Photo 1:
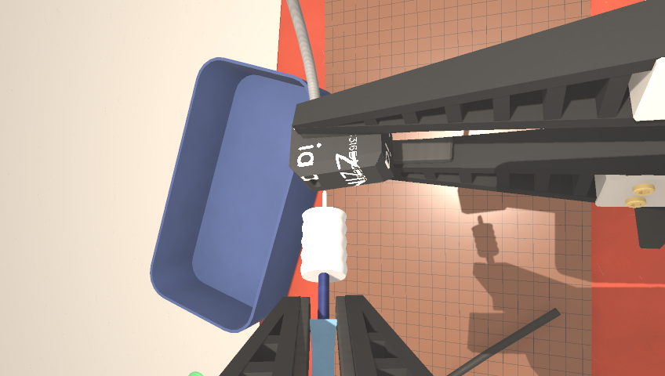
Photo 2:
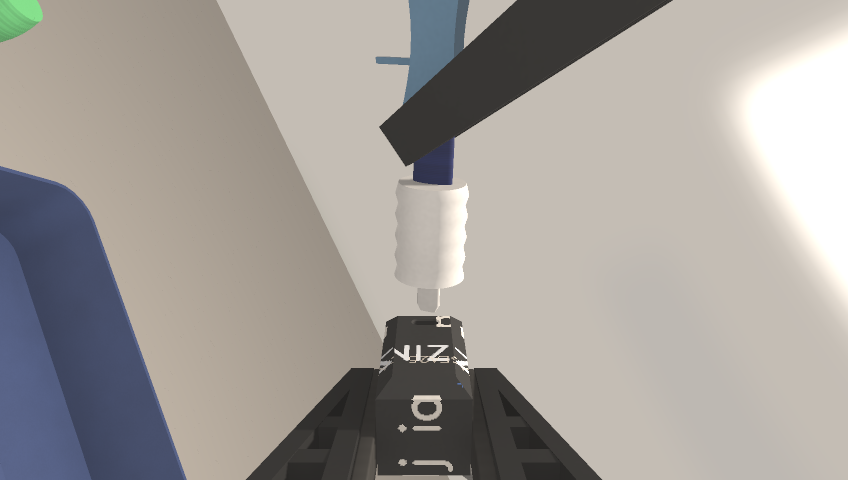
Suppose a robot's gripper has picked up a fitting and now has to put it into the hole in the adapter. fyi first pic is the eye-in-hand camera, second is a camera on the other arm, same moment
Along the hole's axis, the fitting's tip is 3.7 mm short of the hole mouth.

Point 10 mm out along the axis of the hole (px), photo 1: (313, 216)
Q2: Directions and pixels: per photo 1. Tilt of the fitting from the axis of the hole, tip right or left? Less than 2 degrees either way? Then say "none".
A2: none
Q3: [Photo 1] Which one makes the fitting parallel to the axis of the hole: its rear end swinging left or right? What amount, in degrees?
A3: 1 degree left
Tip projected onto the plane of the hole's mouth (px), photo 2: (427, 329)
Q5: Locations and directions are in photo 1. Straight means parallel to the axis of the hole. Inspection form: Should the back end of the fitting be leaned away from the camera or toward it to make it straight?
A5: The back end should be leaned 2° away from the camera.
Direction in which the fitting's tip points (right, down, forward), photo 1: [0.00, -0.88, 0.47]
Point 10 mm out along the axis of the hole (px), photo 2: (425, 270)
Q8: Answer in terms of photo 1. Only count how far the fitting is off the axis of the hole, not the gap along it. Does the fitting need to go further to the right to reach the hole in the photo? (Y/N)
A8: N
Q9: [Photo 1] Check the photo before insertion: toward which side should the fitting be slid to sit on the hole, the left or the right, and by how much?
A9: The left, 3 mm
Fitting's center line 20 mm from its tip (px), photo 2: (431, 198)
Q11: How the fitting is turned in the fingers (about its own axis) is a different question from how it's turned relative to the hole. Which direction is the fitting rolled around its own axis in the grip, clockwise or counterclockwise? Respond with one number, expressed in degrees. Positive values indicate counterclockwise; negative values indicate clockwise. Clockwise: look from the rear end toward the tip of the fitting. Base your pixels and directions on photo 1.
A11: 0
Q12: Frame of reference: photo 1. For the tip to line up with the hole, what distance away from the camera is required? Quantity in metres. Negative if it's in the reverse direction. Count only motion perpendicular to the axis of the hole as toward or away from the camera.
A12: 0.002
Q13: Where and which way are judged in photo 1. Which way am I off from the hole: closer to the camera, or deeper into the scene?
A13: Closer to the camera.
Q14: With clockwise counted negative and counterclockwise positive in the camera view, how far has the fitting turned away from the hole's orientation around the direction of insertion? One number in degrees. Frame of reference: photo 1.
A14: -21°
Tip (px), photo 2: (427, 310)
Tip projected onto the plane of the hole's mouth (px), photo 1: (325, 180)
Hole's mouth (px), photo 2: (425, 321)
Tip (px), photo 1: (324, 193)
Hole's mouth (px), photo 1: (315, 183)
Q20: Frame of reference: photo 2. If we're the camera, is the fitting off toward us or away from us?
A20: toward us
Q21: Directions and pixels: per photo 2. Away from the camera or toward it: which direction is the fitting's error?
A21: Toward the camera.
